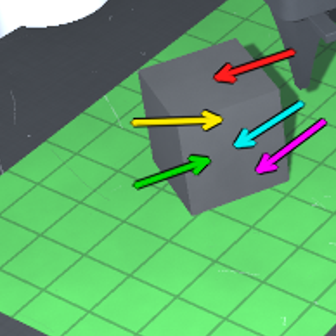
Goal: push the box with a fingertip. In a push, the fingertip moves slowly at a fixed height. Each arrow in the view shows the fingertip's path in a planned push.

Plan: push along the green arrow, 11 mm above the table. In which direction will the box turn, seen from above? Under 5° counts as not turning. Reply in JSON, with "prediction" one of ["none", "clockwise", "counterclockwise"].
{"prediction": "none"}
